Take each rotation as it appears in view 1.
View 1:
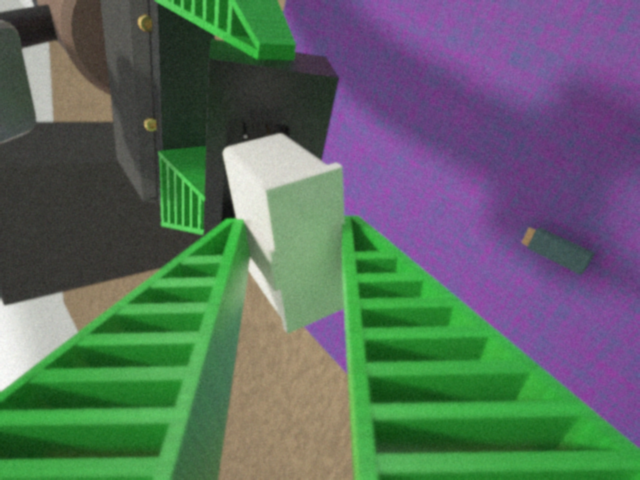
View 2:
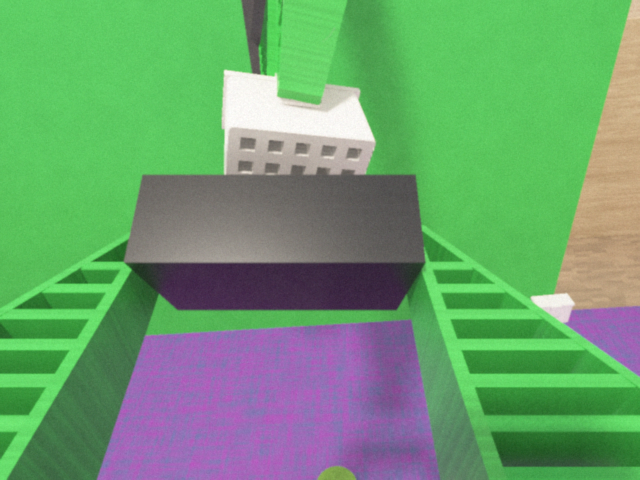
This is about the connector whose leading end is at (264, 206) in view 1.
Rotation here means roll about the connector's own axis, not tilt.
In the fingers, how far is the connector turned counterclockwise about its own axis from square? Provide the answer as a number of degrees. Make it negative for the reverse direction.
2

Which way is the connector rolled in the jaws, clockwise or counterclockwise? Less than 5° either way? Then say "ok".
ok

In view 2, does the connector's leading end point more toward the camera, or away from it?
toward
